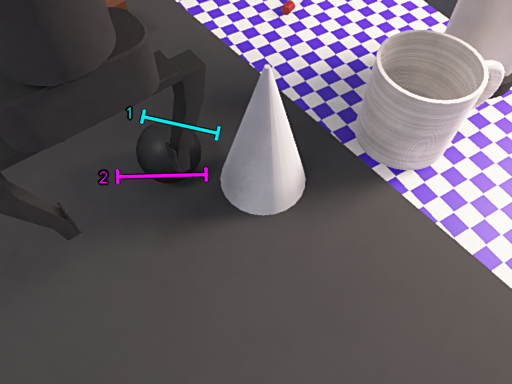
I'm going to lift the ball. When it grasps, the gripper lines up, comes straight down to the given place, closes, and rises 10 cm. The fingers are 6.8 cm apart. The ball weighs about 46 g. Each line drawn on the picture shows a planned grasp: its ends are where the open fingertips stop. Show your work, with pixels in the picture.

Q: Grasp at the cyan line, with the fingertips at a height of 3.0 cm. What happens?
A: Open fingertips: (143, 116) and (217, 133)
Way in: clear.
The fingers overlap it by 1.0 cm from their tips.
They only catch its edge, so the first finger pushes it aside.
Answer: A finger catches its edge, and pushes it aside.
